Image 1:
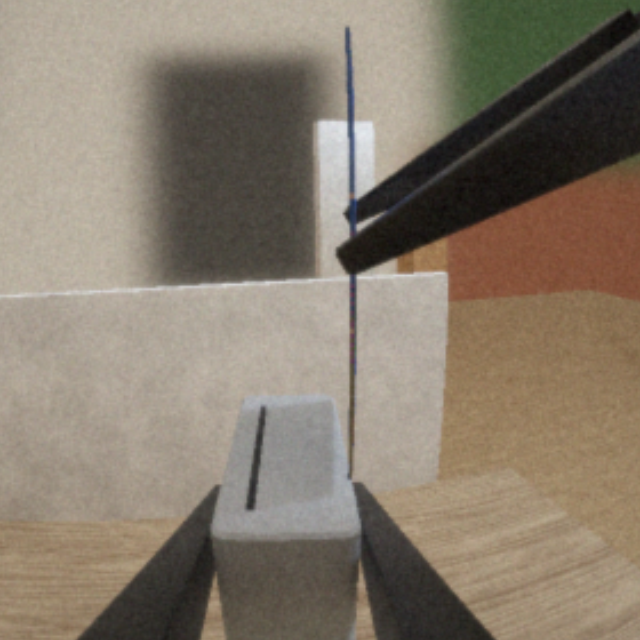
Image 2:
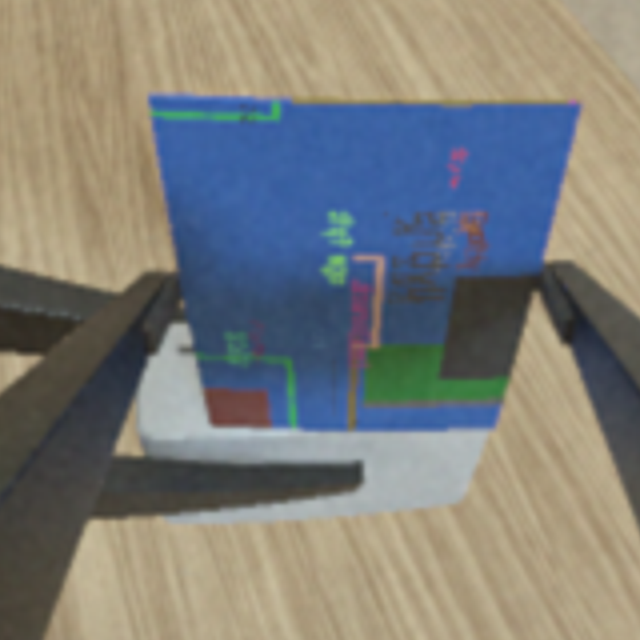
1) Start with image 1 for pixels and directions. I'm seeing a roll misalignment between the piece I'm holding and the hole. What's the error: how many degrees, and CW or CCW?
7.3° CW
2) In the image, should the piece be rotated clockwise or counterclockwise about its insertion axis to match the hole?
counterclockwise
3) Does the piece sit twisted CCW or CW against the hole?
It sits twisted 7.3° CW.
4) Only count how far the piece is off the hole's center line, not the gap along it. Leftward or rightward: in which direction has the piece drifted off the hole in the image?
Rightward
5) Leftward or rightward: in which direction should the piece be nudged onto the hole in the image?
Leftward
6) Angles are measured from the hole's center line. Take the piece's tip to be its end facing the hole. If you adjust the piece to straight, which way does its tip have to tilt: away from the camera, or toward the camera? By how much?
Toward the camera, 2.1 degrees
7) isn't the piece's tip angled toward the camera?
no
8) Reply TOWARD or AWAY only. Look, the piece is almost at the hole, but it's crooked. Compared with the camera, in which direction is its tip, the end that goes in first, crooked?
AWAY
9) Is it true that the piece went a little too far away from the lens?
Yes
